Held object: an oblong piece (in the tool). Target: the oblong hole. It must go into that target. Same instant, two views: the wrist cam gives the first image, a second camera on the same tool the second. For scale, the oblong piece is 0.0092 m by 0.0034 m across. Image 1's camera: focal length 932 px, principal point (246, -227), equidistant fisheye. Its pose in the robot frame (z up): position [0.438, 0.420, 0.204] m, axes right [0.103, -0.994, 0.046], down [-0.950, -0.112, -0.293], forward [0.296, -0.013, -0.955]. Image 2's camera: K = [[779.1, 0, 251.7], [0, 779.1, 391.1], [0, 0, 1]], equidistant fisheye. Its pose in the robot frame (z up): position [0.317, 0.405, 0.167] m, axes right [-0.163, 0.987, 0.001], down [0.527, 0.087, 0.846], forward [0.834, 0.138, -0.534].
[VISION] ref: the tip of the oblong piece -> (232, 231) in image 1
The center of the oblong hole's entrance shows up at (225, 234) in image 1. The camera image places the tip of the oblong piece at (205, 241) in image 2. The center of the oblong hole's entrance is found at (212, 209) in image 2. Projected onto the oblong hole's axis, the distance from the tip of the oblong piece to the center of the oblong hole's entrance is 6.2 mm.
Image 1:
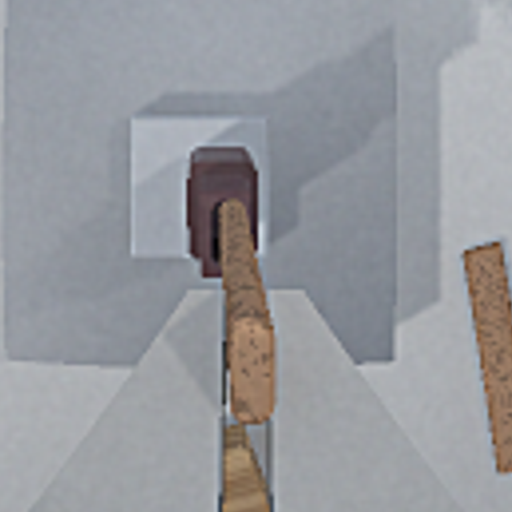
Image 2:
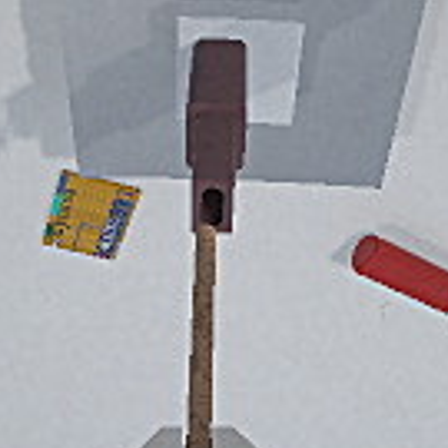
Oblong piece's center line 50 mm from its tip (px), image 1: (247, 341)
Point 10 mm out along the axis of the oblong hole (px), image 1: (227, 248)
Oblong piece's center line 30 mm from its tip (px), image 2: (200, 392)
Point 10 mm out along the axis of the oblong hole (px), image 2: (210, 251)
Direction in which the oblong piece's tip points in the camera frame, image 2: [-0.01, -0.85, 0.53]
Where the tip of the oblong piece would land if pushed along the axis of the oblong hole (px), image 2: (207, 216)
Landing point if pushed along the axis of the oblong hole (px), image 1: (231, 222)
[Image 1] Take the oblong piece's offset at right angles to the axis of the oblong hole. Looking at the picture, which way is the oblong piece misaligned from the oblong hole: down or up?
Up
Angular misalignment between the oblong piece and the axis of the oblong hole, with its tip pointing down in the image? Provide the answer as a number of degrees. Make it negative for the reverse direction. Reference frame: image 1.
0
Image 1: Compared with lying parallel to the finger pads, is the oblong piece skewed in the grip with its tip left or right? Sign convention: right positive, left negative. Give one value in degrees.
-2
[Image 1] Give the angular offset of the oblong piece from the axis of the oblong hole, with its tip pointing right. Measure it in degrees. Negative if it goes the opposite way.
0
